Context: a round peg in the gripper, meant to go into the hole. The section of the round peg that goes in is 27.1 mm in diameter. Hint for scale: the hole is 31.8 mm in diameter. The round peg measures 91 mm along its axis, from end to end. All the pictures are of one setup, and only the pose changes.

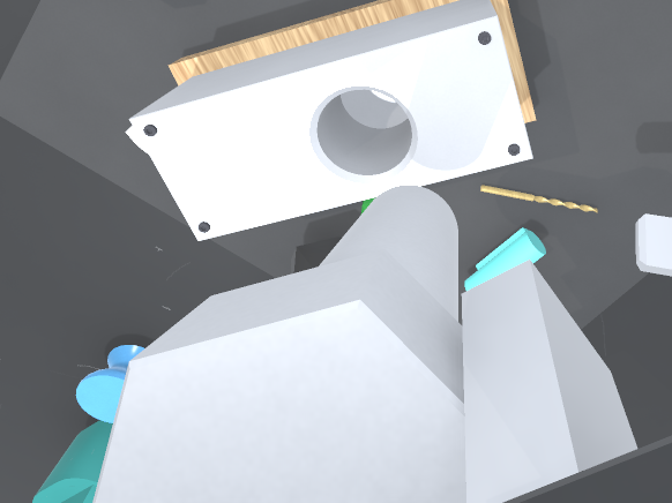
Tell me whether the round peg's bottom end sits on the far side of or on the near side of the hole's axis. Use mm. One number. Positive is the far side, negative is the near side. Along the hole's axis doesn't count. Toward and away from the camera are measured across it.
8.6
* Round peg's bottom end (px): (408, 234)
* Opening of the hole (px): (363, 136)

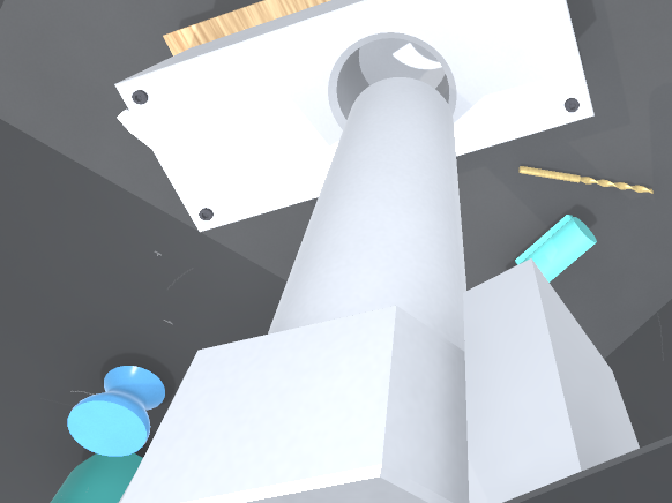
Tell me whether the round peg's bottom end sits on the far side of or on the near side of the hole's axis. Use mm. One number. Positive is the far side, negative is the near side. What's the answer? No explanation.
3.4
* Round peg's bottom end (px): (401, 125)
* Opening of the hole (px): (392, 95)

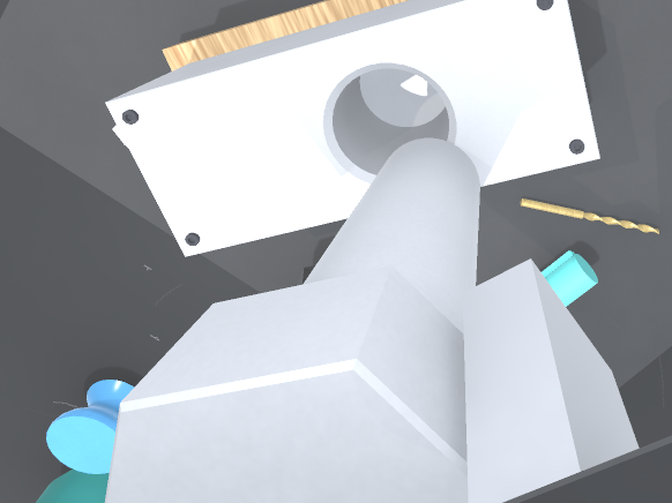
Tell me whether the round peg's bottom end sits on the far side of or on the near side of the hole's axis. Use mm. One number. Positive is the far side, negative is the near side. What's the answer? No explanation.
12.9
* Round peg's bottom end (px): (429, 186)
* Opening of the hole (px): (389, 127)

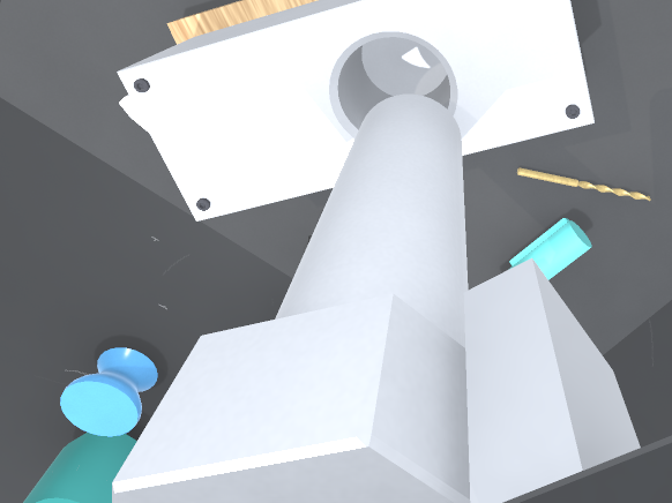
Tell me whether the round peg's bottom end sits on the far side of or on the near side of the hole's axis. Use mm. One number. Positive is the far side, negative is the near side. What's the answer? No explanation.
7.8
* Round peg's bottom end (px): (410, 142)
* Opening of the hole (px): (393, 94)

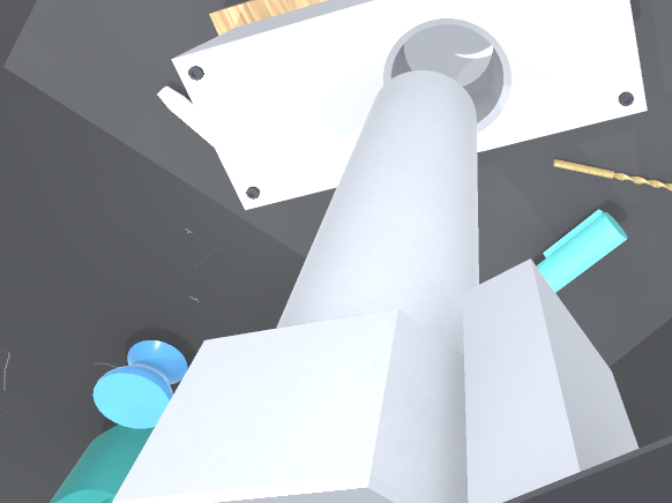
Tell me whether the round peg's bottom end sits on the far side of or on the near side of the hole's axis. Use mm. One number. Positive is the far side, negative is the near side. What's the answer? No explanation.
6.3
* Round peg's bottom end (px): (423, 118)
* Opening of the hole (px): (447, 82)

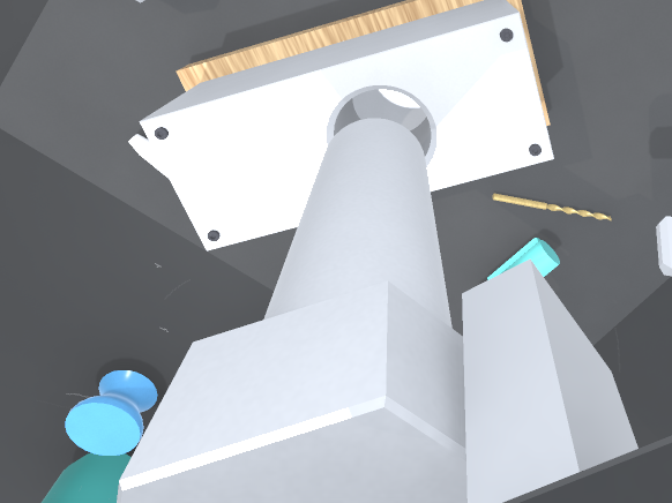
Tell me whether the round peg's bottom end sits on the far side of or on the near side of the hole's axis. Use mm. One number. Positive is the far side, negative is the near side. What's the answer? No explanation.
-3.7
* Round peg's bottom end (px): (374, 166)
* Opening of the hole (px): (382, 137)

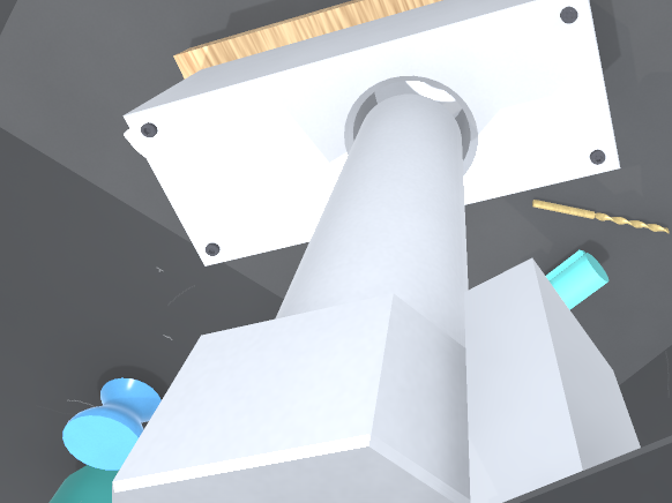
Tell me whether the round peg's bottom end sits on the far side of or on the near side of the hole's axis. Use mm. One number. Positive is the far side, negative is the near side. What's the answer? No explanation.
0.0
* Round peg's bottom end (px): (410, 142)
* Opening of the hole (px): (411, 139)

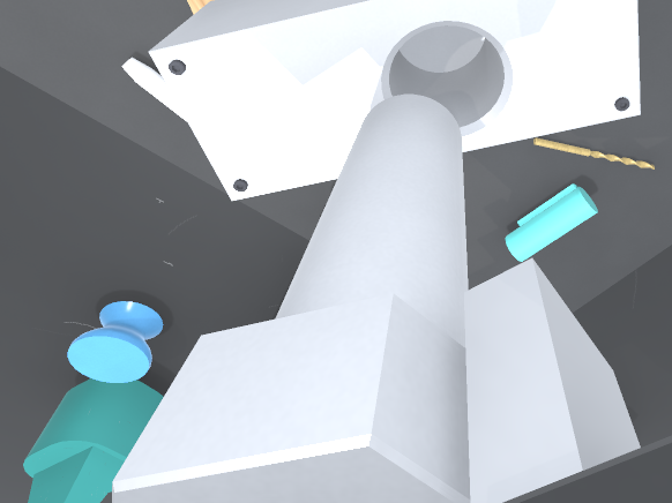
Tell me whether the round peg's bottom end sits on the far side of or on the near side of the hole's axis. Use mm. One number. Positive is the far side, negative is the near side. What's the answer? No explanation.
11.6
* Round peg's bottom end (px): (410, 142)
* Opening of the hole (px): (447, 83)
